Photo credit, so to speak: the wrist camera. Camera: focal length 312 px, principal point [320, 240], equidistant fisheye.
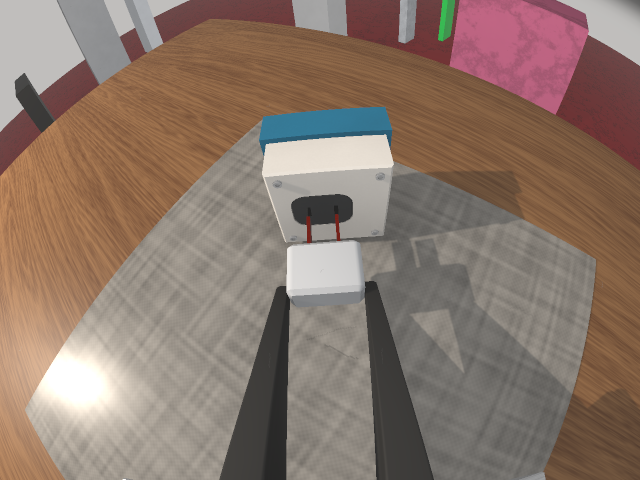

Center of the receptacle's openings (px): [322, 211]
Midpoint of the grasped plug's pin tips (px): [322, 218]
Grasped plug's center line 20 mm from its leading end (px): [324, 257]
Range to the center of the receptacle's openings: 14.5 cm
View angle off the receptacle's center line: 53 deg
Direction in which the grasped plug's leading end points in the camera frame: [-0.04, -0.85, 0.53]
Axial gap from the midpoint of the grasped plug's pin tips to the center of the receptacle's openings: 4.5 mm
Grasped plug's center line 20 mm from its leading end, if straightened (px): [324, 257]
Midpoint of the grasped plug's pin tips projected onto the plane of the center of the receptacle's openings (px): [322, 210]
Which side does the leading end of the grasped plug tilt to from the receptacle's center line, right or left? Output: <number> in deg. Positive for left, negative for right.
1
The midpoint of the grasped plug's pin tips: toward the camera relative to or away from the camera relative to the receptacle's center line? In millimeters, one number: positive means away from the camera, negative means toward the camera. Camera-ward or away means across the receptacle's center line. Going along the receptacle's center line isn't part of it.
0.0
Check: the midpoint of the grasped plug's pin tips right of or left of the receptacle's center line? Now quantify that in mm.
0.0 mm
